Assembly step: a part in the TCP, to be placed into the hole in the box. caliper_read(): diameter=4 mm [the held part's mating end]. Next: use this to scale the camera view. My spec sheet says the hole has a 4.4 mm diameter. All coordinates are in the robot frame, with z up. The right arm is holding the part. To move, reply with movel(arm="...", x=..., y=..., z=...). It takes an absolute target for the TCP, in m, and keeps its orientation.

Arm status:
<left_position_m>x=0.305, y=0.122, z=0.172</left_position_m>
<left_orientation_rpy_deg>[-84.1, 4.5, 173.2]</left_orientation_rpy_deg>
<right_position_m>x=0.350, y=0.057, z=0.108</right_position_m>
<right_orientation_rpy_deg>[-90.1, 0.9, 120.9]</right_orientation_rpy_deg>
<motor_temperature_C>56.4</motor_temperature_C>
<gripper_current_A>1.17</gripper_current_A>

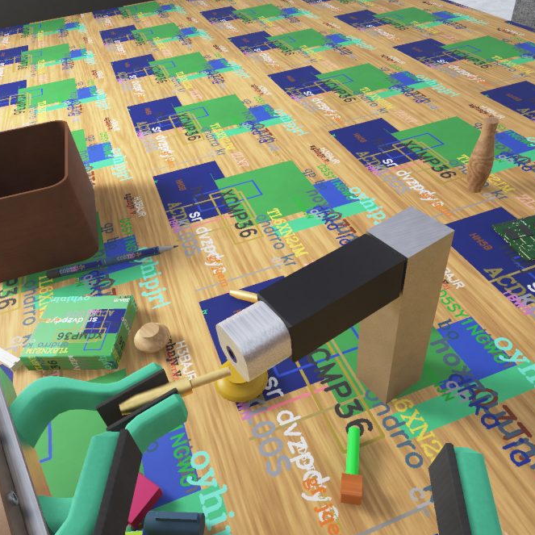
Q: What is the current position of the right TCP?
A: x=0.350, y=0.057, z=0.108
